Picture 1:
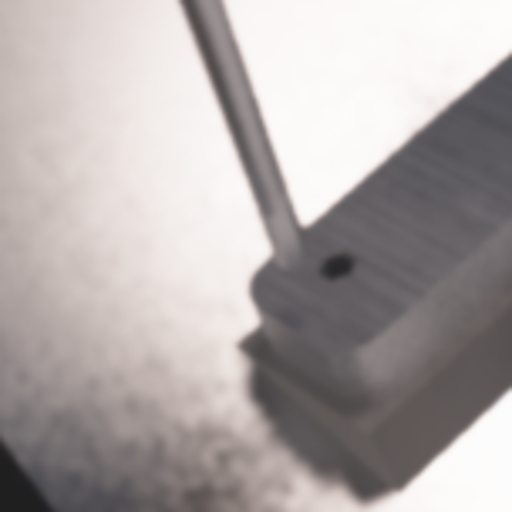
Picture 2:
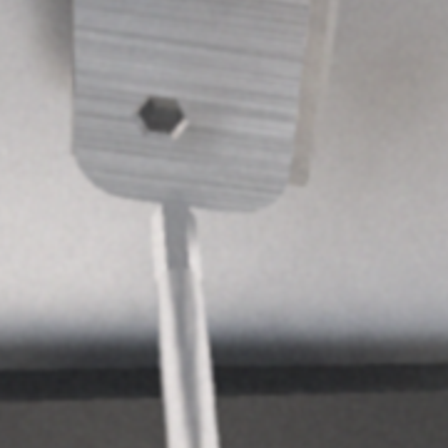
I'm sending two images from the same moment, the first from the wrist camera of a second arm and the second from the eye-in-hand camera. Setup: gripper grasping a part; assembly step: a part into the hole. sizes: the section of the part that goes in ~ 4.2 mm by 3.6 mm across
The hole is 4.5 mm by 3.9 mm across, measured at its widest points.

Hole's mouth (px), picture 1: [336, 263]
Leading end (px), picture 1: [293, 257]
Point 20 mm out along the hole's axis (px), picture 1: [281, 133]
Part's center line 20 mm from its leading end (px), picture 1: [251, 140]
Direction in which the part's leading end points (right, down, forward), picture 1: [0.15, 0.47, 0.87]
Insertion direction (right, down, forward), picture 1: [0.26, 0.59, 0.76]
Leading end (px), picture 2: [173, 216]
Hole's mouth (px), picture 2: [160, 118]
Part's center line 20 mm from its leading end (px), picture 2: [185, 361]
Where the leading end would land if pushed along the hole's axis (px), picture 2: [183, 171]
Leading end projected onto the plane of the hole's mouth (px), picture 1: [314, 304]

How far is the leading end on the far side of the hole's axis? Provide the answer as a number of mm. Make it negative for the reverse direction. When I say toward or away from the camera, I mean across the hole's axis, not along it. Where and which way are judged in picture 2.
+5.4

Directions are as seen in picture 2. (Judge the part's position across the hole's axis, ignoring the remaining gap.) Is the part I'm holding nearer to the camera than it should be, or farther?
It's farther than it should be.

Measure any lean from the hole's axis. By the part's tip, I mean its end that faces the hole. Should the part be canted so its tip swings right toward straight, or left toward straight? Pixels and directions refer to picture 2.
Right

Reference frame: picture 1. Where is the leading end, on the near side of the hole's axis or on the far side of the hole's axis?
Near side

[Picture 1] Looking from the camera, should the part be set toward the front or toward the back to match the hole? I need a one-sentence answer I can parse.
It should be set toward the back.

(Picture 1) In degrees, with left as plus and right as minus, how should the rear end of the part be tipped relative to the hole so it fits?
+3°

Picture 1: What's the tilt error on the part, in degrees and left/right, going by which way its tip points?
3° left
